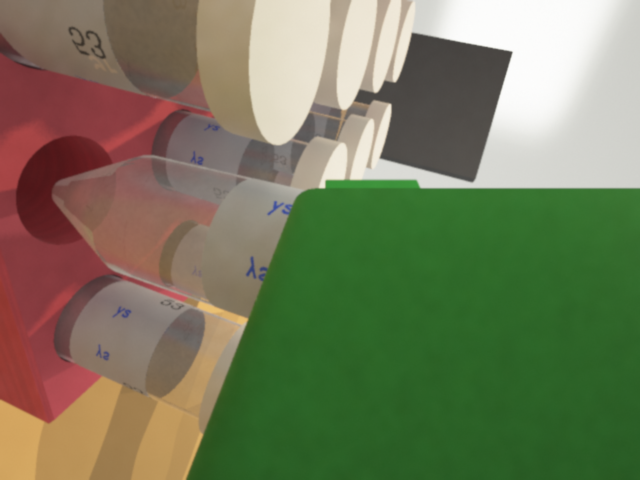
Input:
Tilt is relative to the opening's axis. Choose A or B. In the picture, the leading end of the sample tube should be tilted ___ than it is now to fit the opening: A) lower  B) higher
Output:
B

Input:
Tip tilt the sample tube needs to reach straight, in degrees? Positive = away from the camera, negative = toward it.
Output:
-5°

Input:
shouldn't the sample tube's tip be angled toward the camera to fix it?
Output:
yes

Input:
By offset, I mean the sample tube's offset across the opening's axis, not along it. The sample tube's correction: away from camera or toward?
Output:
Away from the camera.

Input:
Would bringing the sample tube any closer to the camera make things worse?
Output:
Yes
